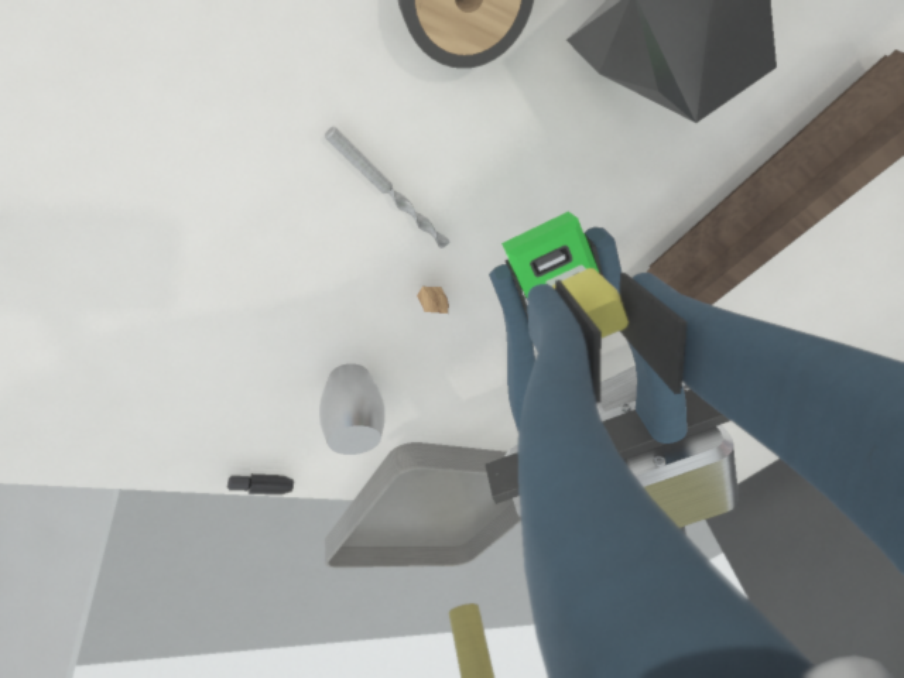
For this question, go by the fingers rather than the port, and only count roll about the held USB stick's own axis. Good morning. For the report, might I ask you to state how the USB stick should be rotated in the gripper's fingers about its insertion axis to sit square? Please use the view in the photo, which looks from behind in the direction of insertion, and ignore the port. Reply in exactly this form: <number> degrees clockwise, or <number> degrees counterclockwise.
20 degrees clockwise
